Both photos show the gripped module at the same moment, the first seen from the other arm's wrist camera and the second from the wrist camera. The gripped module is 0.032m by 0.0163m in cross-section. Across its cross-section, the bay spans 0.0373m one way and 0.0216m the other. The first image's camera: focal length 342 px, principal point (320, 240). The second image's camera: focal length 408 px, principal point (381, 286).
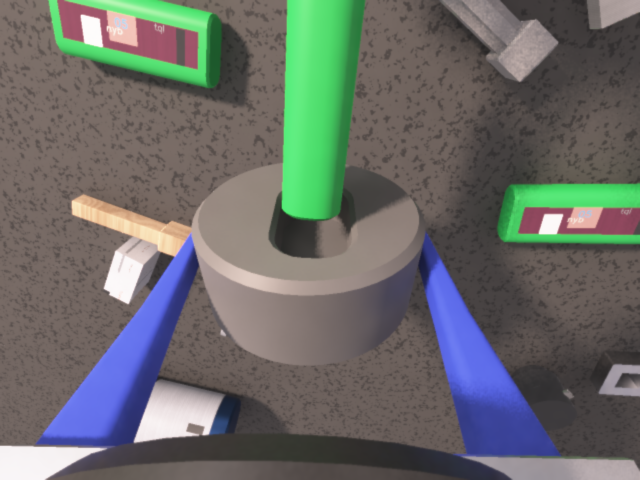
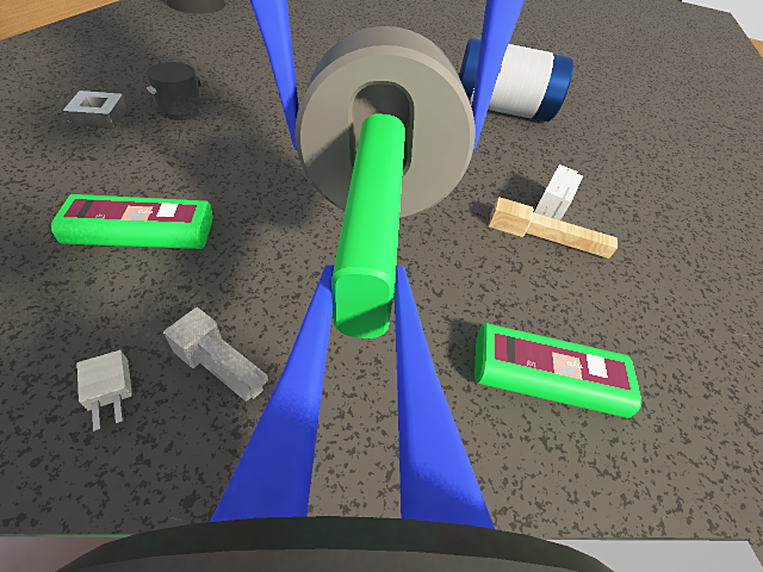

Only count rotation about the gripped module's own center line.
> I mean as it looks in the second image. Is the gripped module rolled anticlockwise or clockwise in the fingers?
clockwise
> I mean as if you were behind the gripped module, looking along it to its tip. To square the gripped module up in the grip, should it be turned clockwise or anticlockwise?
anticlockwise
